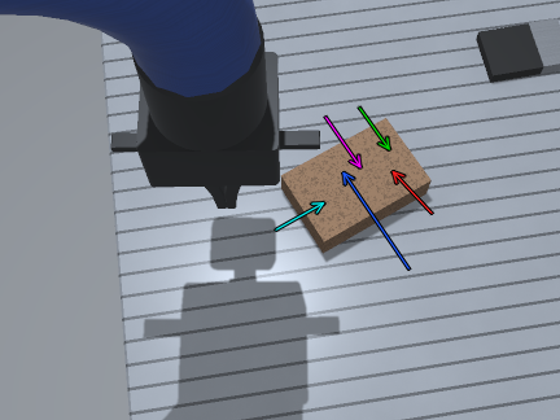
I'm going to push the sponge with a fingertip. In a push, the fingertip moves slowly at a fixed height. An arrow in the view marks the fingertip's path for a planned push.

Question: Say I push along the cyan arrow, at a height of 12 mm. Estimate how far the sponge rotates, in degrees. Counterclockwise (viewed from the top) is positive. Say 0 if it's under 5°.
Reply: 0
